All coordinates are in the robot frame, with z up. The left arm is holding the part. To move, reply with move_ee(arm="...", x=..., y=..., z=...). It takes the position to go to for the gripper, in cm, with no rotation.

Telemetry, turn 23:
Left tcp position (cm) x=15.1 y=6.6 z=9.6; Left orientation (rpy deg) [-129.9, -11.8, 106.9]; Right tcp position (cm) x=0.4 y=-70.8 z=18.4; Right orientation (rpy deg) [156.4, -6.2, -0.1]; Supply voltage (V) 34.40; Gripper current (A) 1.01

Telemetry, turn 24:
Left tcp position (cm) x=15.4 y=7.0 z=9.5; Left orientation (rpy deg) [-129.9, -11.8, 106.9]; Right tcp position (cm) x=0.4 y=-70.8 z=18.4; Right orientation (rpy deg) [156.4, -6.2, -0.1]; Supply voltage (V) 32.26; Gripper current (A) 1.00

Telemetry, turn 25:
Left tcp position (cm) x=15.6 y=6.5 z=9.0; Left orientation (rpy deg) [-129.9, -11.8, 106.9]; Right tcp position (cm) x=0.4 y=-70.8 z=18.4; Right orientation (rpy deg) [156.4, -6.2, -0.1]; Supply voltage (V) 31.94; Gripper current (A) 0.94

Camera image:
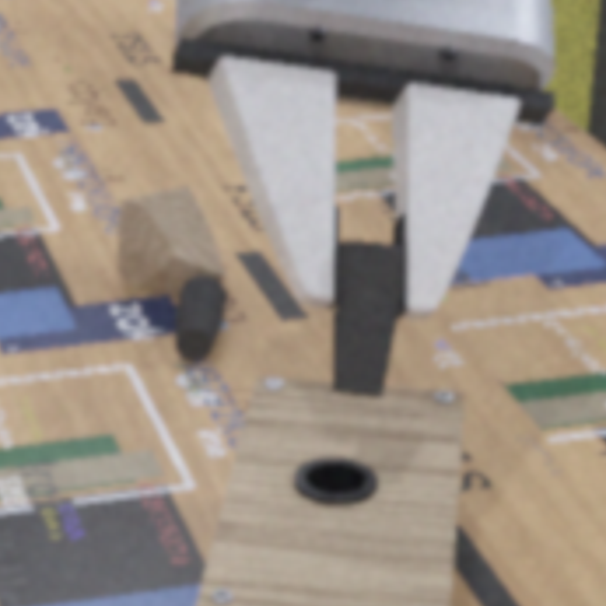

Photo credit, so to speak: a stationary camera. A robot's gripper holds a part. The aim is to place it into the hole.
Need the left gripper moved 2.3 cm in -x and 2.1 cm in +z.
move_ee(arm="left", x=13.3, y=6.5, z=11.1)
